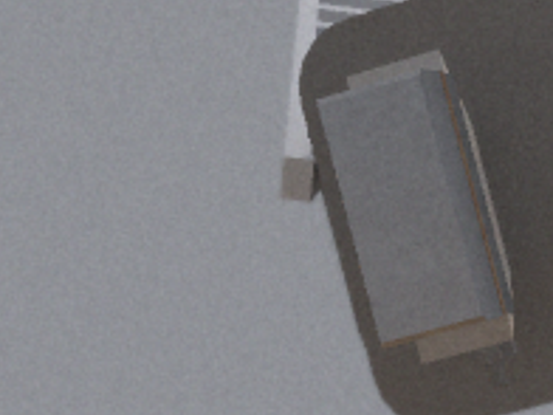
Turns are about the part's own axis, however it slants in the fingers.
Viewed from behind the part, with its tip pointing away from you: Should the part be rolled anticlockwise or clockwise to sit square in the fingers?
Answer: anticlockwise
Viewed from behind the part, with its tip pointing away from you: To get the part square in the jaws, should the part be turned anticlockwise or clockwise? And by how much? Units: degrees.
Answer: 24° anticlockwise
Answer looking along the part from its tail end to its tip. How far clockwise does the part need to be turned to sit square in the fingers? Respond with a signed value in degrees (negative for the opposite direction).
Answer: -24
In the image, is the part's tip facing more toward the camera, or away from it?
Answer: toward
